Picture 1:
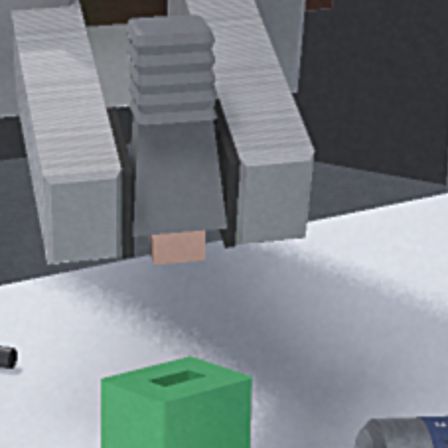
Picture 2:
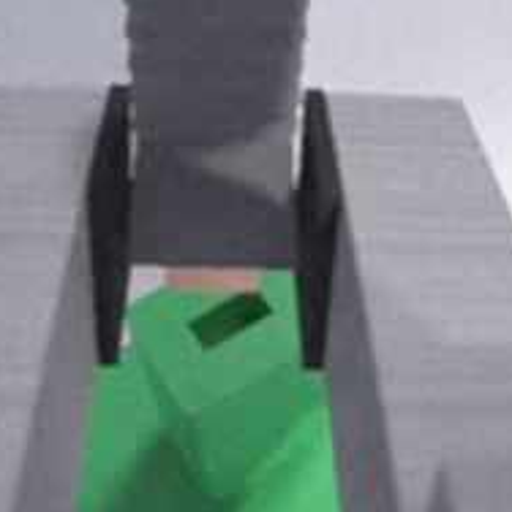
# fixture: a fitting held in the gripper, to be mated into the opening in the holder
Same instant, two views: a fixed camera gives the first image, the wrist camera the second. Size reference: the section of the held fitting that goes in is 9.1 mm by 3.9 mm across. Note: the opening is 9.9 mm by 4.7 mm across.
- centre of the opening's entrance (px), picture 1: [177, 378]
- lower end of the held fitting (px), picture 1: [177, 258]
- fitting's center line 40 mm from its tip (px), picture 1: [169, 31]
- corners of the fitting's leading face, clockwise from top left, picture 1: [151, 256], [200, 252], [204, 260], [154, 264]
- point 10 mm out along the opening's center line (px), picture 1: [177, 323]
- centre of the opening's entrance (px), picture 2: [230, 317]
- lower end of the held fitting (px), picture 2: [212, 275]
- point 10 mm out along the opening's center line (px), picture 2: [225, 281]
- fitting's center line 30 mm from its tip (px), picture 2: [216, 55]
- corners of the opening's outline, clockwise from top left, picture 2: [185, 323], [254, 283], [274, 312], [205, 352]
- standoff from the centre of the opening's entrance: 20.4 mm
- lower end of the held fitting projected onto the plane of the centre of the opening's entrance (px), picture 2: [224, 352]
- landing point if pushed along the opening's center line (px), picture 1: [175, 370]

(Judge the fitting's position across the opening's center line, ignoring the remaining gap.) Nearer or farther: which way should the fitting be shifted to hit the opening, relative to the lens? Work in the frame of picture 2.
Farther

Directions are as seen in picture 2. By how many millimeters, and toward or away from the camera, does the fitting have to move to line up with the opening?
4.4 mm away from the camera.

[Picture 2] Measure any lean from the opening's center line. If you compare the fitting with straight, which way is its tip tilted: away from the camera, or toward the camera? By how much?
Toward the camera, 8 degrees

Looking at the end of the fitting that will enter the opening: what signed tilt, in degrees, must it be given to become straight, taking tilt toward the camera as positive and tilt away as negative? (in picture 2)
-8°

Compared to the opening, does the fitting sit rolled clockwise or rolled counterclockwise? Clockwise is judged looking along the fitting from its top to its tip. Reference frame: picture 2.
clockwise

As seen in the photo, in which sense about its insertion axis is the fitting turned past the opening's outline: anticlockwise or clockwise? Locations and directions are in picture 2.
clockwise

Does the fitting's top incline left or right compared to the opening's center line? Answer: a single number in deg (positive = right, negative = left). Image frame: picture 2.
5

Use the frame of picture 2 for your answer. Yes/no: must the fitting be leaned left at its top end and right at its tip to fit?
yes

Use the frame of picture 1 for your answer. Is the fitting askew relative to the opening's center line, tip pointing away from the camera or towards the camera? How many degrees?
away, 9°

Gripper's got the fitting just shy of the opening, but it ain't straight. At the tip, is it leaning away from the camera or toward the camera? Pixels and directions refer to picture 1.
Away
